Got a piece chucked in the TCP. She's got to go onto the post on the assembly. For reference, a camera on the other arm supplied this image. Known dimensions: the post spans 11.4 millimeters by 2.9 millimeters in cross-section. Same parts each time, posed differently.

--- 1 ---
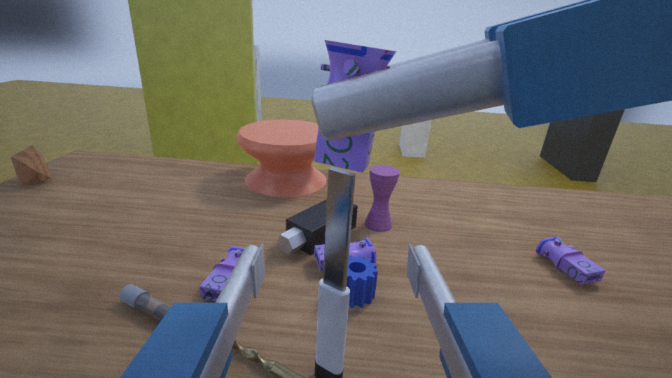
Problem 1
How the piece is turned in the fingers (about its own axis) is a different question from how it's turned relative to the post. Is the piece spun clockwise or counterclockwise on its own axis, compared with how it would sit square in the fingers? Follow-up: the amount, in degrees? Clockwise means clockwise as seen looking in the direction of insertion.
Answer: Clockwise, 0.1 deg
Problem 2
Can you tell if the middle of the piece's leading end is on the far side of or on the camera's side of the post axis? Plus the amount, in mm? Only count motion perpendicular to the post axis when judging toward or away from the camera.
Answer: Far side, 0.1 mm
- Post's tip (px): (341, 171)

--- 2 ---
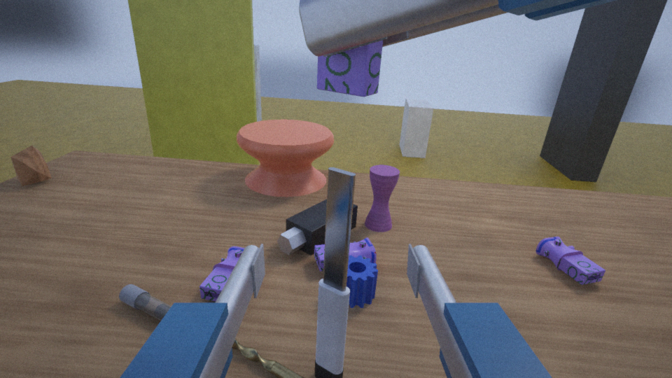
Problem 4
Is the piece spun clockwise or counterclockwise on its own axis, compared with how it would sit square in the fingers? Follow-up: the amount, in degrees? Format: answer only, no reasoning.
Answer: 0.0 deg
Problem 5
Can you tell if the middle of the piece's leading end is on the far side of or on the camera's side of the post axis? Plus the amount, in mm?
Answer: 0.0 mm
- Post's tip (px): (341, 171)

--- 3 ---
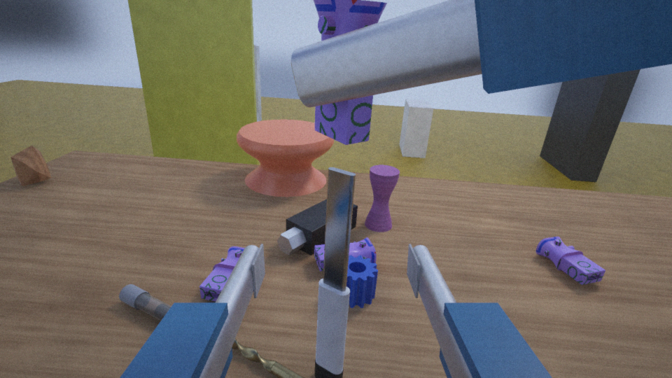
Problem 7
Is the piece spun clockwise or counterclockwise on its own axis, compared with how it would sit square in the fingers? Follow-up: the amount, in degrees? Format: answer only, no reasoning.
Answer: Clockwise, 21.7 deg
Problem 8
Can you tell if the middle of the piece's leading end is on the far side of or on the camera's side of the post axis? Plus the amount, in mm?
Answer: Camera's side, 4.7 mm
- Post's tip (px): (341, 171)

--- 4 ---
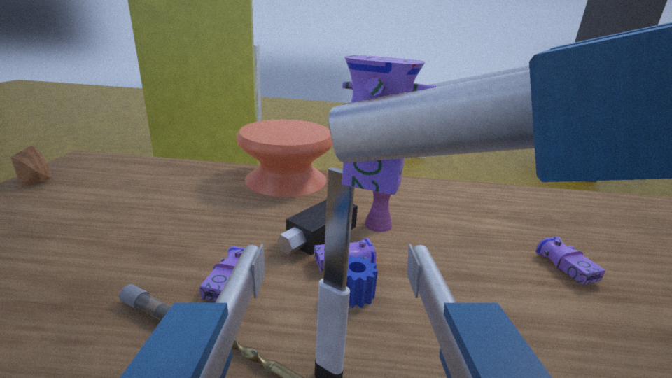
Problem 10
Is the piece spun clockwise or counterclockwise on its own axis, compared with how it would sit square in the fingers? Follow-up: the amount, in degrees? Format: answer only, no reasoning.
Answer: Counterclockwise, 12.6 deg
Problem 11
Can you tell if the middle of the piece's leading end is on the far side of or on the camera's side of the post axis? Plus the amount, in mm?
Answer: Camera's side, 10.3 mm
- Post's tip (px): (341, 171)

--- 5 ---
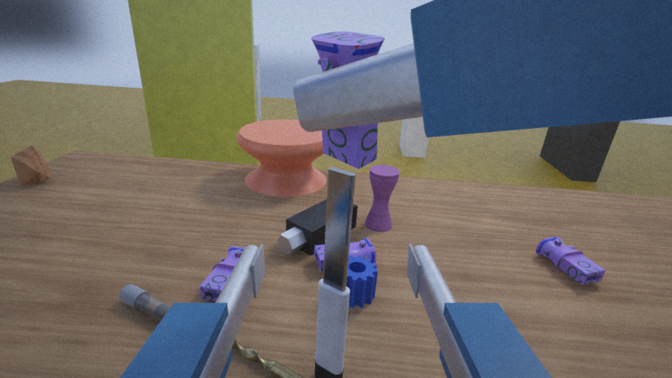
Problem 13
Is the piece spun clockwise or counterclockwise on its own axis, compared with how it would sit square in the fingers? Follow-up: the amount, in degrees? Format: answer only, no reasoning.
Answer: Counterclockwise, 0.2 deg
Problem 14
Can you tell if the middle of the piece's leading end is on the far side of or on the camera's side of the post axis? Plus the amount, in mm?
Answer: Far side, 1.3 mm
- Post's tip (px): (341, 171)

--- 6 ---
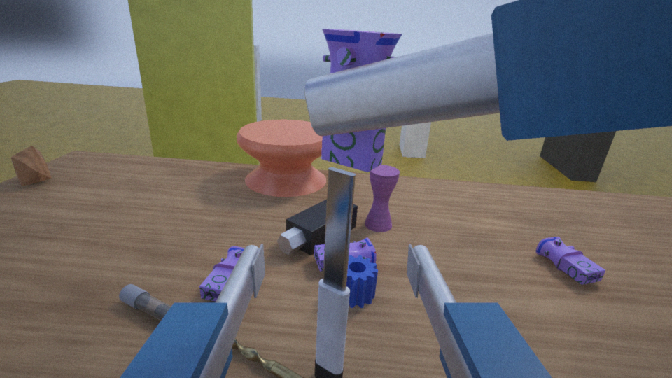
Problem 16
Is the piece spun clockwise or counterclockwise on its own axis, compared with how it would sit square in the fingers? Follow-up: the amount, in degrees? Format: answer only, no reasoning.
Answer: 0.0 deg
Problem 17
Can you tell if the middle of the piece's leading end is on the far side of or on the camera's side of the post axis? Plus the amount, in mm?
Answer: Camera's side, 8.7 mm
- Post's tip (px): (341, 171)

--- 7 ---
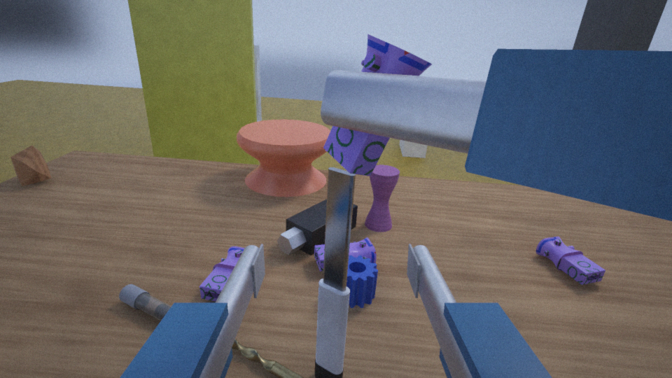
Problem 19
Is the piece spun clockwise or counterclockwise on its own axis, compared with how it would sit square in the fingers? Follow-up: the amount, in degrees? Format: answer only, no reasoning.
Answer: Clockwise, 10.6 deg
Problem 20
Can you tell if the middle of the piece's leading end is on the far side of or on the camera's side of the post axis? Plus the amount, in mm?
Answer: Camera's side, 4.0 mm
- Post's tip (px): (341, 171)

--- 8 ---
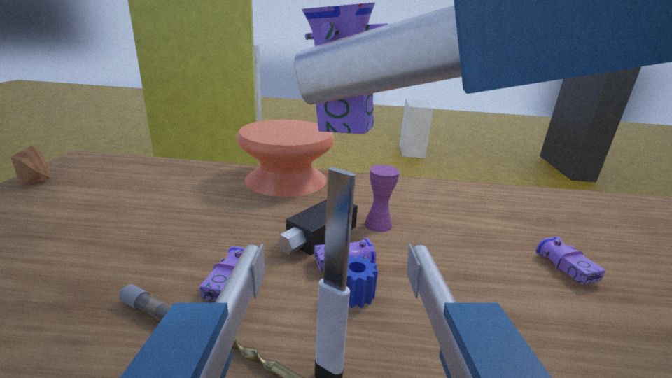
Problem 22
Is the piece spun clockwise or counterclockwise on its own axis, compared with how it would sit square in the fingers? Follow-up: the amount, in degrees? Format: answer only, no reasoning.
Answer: Counterclockwise, 8.7 deg
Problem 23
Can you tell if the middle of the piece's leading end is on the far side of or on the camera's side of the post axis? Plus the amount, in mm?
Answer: Far side, 6.5 mm
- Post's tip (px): (341, 171)
